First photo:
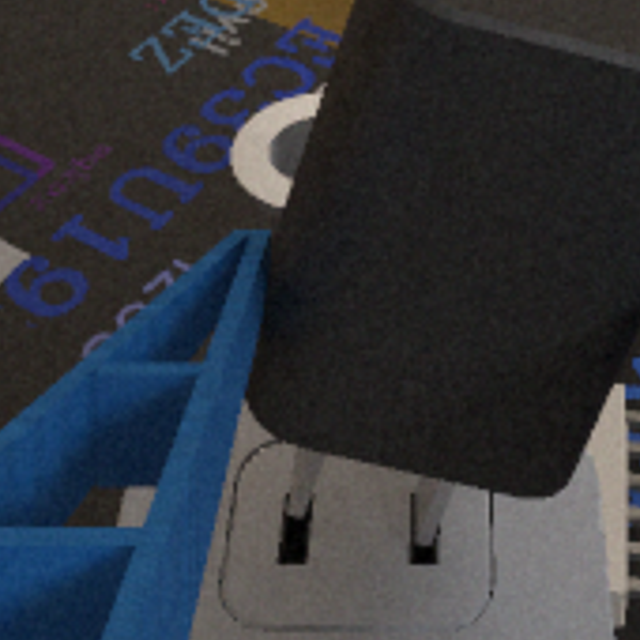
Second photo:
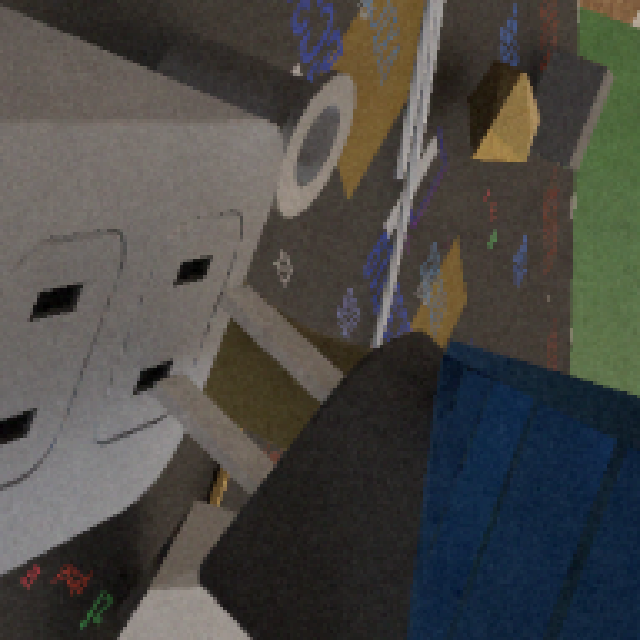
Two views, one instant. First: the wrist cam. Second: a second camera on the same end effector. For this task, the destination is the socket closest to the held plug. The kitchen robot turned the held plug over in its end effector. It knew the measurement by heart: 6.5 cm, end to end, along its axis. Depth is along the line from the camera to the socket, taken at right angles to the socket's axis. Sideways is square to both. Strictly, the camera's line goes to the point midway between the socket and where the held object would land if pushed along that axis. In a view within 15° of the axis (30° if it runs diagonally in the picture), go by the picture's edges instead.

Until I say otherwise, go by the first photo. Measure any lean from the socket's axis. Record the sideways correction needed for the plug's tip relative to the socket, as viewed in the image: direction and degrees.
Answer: Right, 17.0°
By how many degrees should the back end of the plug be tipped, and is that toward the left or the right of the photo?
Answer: 17.0°, toward the left.
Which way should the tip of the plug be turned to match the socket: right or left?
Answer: Right
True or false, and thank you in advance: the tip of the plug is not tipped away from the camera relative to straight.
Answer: False
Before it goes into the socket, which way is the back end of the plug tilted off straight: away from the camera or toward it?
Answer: The back end is tilted 1.8° toward the camera.
